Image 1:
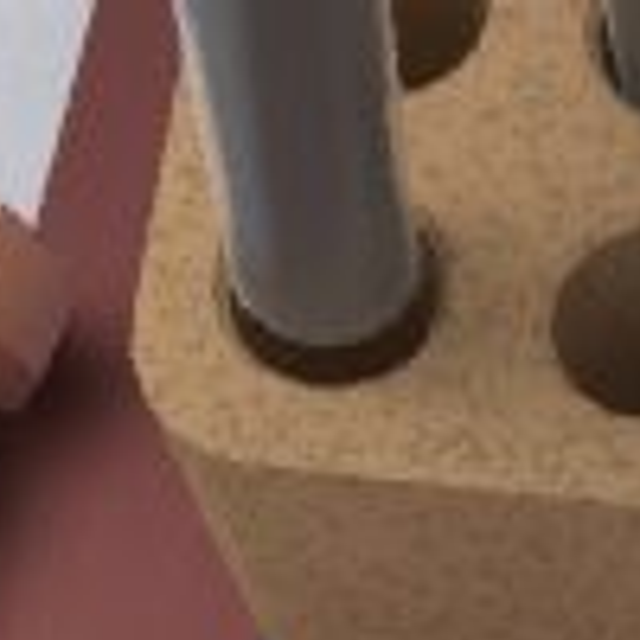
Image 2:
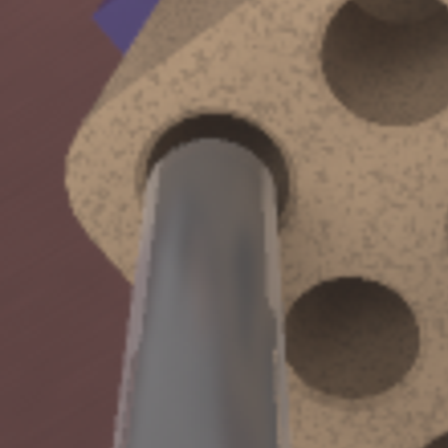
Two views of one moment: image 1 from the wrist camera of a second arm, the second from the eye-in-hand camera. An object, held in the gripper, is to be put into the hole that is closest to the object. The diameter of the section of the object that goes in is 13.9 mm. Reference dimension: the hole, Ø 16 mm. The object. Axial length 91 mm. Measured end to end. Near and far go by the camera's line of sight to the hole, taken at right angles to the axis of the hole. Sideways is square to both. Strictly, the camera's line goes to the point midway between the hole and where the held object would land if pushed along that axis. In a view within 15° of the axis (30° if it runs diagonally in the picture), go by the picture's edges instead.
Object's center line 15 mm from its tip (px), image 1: (304, 137)

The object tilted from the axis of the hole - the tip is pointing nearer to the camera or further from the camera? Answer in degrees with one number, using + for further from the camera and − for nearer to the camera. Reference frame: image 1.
-2
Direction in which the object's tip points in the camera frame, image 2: [-0.12, -0.39, 0.91]
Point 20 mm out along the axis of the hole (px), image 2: (188, 264)
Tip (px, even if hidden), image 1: (326, 271)
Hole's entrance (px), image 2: (216, 184)
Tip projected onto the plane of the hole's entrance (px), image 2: (213, 186)
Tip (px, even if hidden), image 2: (210, 194)
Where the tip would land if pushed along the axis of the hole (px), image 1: (331, 287)
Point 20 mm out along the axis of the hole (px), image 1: (271, 119)

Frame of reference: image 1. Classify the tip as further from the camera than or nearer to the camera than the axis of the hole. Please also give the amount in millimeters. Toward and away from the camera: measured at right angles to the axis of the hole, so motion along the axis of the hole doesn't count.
Nearer, 0.4 mm

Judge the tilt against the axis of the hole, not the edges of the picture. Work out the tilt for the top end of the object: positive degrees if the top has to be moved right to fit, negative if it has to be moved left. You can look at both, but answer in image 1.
-7°

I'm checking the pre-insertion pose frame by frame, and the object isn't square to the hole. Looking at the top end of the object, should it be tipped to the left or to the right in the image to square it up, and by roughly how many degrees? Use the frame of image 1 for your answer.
To the left, about 7°
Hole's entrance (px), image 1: (332, 282)
